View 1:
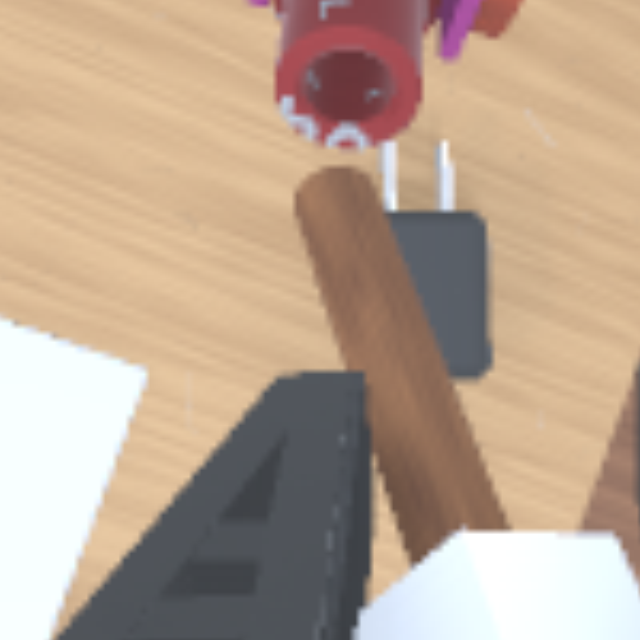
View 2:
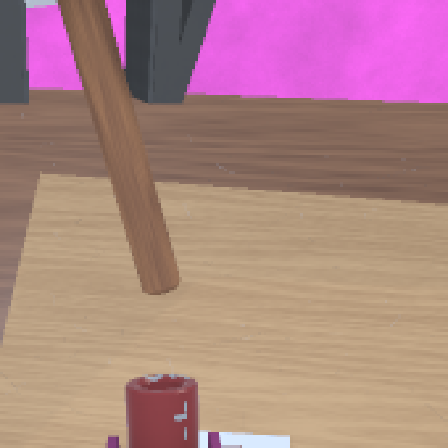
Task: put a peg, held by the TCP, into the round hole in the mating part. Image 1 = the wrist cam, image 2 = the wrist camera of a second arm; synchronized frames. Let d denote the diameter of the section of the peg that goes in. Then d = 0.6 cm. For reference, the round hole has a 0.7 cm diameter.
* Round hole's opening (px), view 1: (348, 92)
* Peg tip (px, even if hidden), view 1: (332, 193)
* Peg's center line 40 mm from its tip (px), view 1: (488, 624)
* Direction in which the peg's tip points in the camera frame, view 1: [-0.27, -0.59, 0.76]
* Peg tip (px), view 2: (163, 290)
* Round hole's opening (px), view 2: (161, 382)
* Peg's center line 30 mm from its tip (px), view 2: (102, 75)
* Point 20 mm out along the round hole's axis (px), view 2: (156, 253)
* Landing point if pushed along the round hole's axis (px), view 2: (166, 384)
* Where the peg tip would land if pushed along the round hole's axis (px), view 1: (342, 78)
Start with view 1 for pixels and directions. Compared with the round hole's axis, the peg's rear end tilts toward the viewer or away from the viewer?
Toward
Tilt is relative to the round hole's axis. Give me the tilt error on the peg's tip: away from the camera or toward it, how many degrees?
Away from the camera, 2.8°
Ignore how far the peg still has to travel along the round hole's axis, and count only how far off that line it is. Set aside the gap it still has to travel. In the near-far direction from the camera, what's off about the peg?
It's too near the camera.
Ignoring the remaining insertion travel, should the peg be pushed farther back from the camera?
Yes.
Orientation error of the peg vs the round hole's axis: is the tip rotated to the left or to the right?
Left
